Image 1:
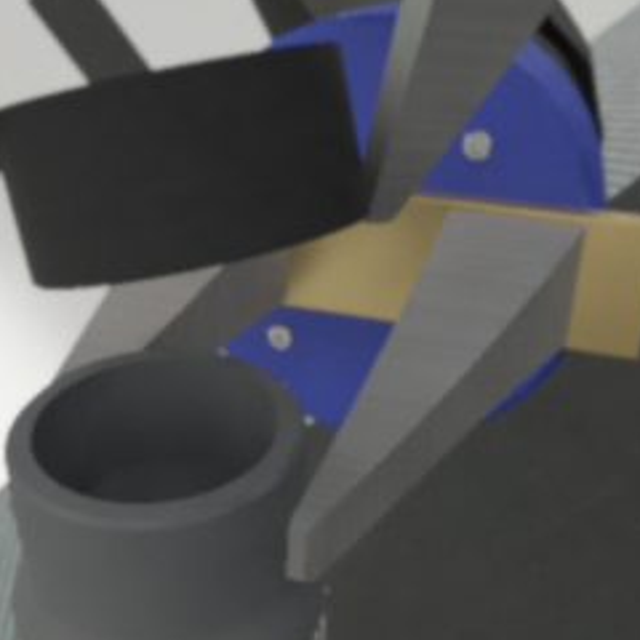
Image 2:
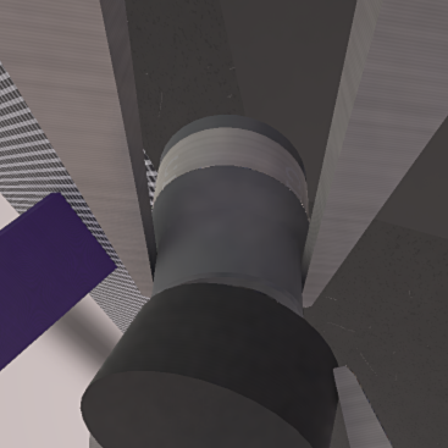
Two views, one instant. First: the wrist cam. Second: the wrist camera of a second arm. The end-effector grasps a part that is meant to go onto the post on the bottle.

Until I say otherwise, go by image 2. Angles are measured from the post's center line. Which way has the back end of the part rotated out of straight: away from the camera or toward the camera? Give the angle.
Toward the camera, 13.2°
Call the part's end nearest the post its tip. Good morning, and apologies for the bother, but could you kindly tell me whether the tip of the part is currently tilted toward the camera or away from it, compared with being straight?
Away
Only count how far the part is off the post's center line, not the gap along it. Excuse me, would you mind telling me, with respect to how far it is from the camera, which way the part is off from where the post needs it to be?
Too near the camera
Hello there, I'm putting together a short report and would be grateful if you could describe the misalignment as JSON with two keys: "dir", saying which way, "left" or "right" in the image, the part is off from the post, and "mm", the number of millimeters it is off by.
{"dir": "right", "mm": 2}
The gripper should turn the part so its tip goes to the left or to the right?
So the tip goes to the left.
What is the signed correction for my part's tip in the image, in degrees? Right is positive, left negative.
-16.0°
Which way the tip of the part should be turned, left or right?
It should be turned to the left.
